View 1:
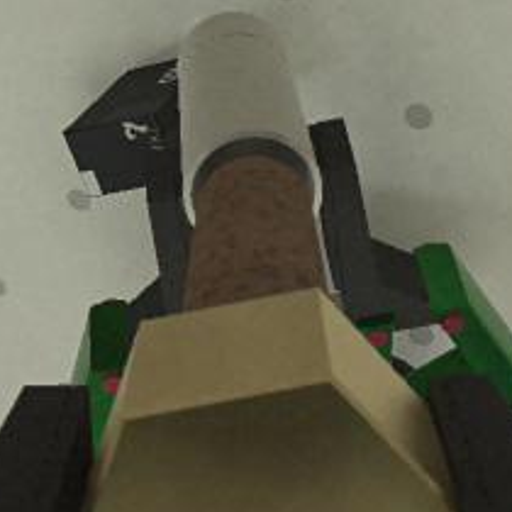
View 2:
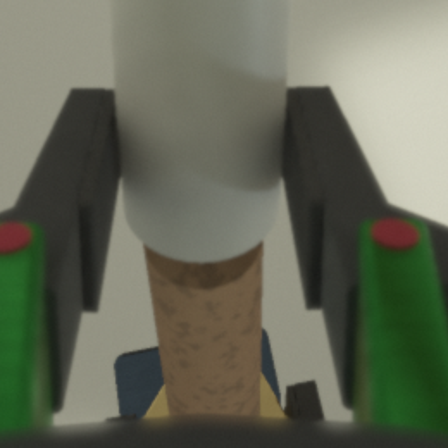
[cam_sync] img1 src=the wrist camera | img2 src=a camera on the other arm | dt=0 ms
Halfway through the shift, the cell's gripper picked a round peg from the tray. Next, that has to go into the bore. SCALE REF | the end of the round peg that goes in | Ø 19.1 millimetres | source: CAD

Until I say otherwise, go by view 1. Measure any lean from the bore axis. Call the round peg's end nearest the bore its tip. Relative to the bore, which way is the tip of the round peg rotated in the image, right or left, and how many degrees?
Right, 2 degrees

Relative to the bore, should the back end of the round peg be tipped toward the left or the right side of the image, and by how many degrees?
Toward the right side, 2 degrees

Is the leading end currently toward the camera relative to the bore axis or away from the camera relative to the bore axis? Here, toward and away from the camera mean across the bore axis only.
toward

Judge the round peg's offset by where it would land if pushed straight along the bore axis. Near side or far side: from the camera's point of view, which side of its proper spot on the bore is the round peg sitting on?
Near side

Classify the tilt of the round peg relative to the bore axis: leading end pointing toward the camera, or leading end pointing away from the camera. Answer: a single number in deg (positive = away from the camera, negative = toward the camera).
11

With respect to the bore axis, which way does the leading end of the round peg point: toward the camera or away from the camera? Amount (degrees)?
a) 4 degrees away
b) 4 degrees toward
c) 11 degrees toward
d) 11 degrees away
d

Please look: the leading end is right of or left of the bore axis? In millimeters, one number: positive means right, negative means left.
0

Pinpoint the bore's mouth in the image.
(253, 194)

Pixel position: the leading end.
(254, 212)

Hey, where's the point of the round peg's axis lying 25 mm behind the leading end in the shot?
(255, 261)

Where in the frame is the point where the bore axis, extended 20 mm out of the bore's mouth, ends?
(261, 250)

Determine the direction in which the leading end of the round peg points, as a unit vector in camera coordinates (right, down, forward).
[-0.02, -0.27, 0.96]

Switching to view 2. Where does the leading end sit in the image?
(202, 231)

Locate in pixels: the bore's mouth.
(201, 198)

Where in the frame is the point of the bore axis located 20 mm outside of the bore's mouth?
(202, 286)

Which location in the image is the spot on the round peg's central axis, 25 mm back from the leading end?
(207, 307)

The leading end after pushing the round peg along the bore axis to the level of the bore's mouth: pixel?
(202, 195)

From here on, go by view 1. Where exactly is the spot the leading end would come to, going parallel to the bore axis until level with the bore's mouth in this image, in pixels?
(251, 191)
